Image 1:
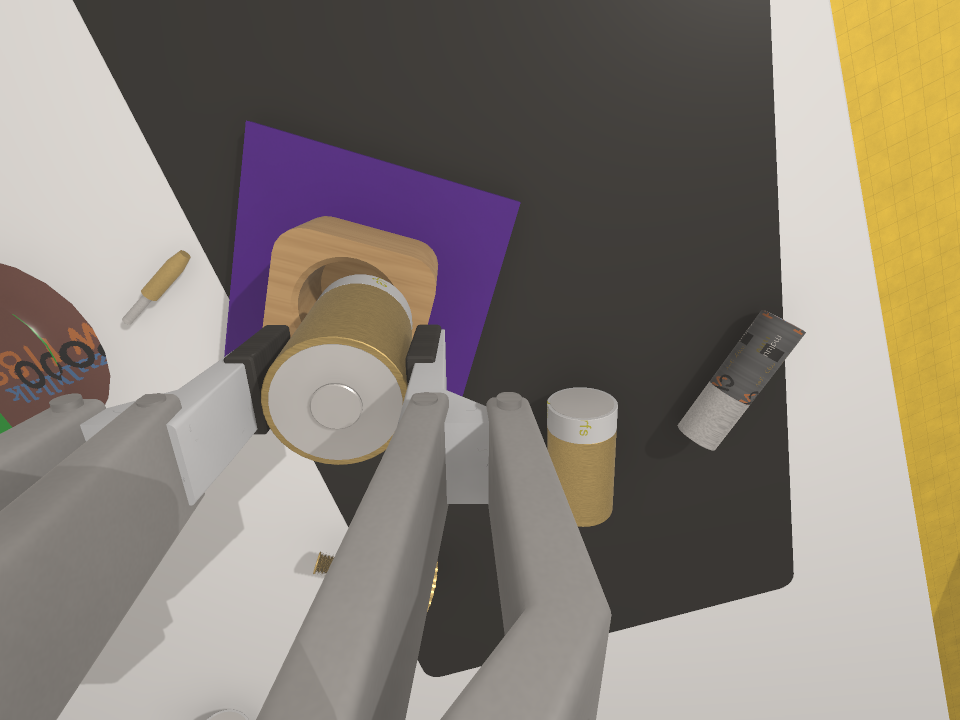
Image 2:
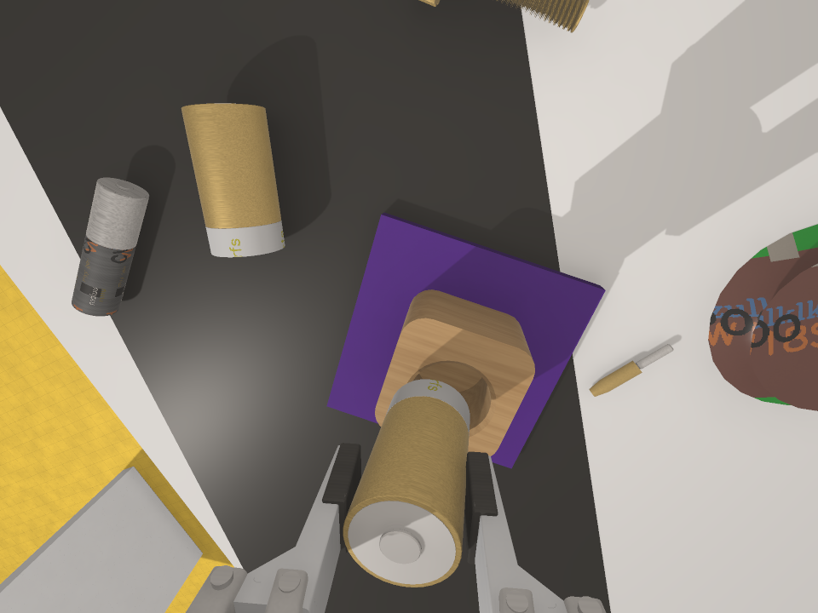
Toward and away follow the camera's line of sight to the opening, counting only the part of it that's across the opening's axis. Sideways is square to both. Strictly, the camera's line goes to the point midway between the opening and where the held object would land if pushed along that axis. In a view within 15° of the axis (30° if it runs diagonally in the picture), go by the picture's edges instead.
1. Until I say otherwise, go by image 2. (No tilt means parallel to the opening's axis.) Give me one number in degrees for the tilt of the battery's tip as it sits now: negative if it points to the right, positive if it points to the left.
-3°
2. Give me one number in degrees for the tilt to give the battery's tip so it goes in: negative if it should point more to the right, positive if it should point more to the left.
+3°
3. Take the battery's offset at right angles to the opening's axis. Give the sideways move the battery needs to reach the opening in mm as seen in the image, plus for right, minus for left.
+7.8 mm
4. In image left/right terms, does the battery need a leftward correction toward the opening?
No
